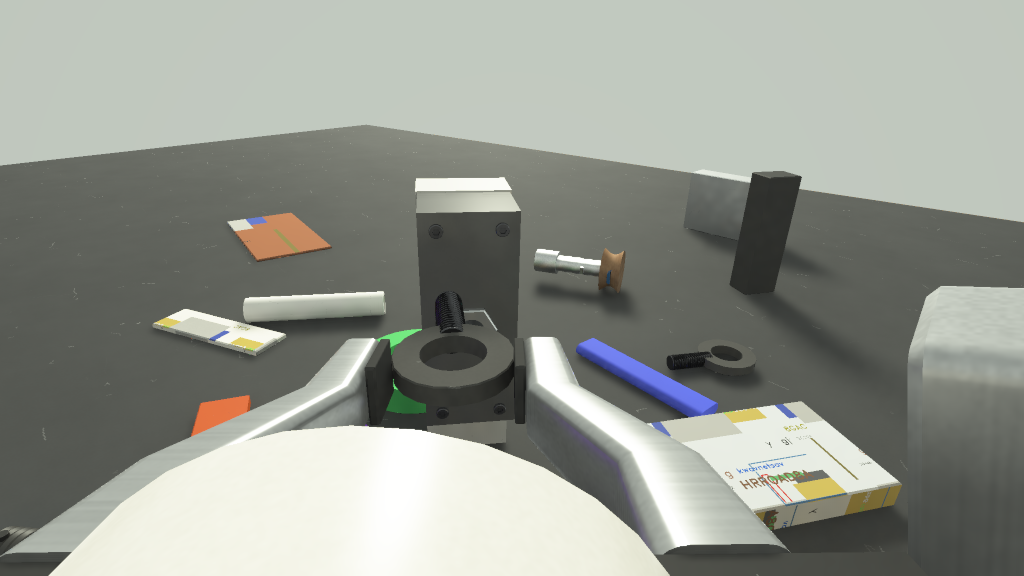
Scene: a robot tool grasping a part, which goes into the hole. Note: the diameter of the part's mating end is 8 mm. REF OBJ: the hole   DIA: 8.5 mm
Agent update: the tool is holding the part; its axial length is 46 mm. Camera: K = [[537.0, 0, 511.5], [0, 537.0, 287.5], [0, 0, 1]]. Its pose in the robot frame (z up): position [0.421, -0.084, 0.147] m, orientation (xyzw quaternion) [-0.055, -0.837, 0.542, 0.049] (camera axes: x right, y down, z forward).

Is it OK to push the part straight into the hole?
No. Shift the part 6 mm to the right and 16 mm further from the camera. Then slide it straight in.

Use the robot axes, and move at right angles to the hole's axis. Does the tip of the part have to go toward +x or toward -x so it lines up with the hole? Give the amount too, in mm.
-x, 7 mm

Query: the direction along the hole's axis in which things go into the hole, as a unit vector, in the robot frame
[0.00, -1.00, 0.00]

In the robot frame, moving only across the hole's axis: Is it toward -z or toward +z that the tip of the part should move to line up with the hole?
-z

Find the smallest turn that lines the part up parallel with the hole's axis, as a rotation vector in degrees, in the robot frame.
[0, 0, 0]

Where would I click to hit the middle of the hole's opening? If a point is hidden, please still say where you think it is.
(471, 331)

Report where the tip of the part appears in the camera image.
(448, 302)

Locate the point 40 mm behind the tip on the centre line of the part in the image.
(455, 379)

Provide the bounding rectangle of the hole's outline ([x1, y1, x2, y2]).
[458, 319, 484, 343]

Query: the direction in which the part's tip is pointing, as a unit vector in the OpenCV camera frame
[-0.15, -0.41, 0.90]

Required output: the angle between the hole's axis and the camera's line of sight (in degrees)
29 degrees

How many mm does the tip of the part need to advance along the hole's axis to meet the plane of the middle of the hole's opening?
9 mm
